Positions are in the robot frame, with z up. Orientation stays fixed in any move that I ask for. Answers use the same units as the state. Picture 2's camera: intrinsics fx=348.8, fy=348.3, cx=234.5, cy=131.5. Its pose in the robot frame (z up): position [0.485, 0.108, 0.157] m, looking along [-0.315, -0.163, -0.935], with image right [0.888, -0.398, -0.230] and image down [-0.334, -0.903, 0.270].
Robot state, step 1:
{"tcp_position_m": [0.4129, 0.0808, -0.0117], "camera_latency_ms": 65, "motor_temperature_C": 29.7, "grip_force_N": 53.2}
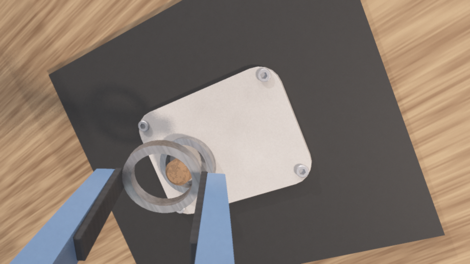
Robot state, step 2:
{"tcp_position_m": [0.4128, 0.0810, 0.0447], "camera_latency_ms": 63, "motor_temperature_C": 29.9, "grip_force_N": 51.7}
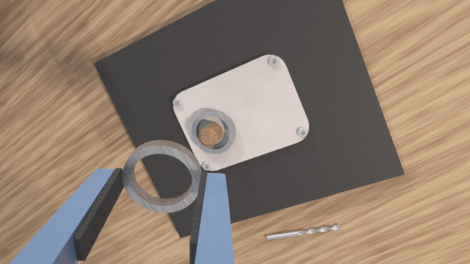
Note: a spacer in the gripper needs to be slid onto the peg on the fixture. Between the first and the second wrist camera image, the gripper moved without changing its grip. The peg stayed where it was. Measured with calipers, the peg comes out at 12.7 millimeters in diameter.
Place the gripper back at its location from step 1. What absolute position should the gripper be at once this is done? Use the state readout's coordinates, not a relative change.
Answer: [0.4129, 0.0808, -0.0117]
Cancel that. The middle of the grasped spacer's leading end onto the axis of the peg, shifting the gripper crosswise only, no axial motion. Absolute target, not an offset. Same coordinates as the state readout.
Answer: [0.3995, 0.0746, 0.0447]
